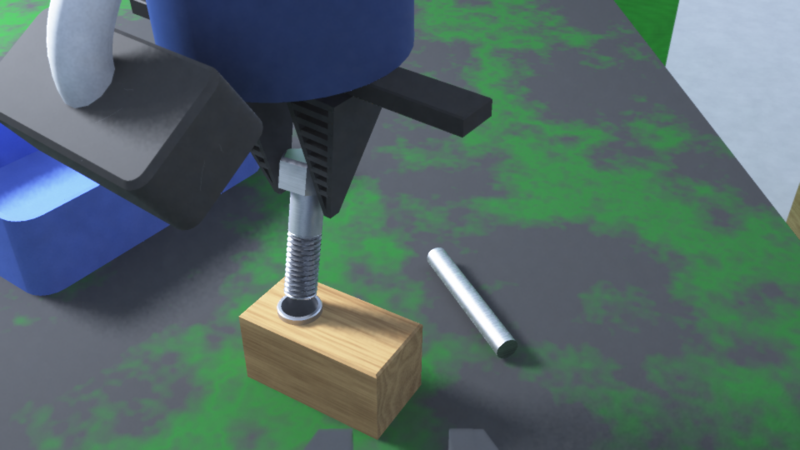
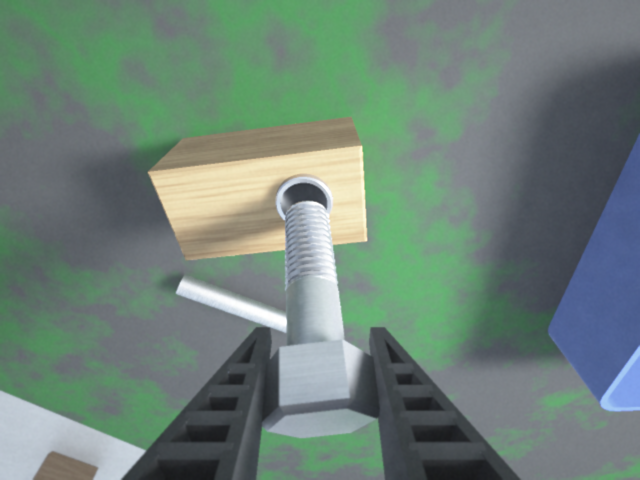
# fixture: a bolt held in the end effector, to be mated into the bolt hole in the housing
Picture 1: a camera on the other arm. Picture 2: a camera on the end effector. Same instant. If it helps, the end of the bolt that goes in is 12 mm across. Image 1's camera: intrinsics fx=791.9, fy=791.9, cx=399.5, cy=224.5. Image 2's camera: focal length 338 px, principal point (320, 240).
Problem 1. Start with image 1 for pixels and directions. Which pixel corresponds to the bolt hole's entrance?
(299, 304)
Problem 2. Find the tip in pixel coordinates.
(300, 293)
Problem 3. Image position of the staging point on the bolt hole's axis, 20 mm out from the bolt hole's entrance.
(295, 259)
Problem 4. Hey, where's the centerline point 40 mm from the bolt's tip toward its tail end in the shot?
(308, 186)
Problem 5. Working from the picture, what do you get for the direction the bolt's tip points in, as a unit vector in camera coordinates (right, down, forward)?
[-0.11, 0.93, 0.36]
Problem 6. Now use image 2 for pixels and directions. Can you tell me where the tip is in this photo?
(306, 216)
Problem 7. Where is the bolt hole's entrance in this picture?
(304, 204)
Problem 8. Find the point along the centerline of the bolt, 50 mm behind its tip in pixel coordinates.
(321, 420)
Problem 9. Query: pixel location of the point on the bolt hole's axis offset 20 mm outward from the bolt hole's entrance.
(301, 245)
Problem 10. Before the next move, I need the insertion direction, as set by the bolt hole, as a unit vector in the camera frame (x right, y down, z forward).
[-0.01, -0.56, 0.83]
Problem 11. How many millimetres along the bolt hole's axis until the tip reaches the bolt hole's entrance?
3.9 mm
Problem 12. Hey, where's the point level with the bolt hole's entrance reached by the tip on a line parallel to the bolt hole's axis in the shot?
(306, 209)
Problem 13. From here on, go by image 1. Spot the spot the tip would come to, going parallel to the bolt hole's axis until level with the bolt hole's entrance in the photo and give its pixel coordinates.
(301, 301)
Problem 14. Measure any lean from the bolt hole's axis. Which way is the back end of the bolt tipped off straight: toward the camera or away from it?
The back end is tipped away from the camera.
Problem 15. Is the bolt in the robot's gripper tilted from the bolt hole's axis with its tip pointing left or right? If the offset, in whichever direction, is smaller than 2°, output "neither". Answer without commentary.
left
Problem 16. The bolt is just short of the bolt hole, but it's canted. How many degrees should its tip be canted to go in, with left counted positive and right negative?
-8°
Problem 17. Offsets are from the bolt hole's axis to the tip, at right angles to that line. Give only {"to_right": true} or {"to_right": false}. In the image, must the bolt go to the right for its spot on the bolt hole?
{"to_right": false}
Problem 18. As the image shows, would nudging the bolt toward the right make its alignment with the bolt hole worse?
Yes
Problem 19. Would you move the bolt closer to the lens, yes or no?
Yes
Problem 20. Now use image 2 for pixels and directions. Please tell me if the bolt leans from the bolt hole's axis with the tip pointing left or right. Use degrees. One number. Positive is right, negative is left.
-5
